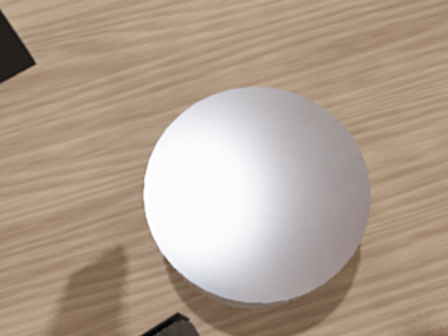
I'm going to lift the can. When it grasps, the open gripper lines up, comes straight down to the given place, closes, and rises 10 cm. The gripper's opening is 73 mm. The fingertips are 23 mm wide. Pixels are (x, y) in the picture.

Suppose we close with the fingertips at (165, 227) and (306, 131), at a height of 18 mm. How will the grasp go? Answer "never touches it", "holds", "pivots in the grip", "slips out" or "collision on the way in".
collision on the way in
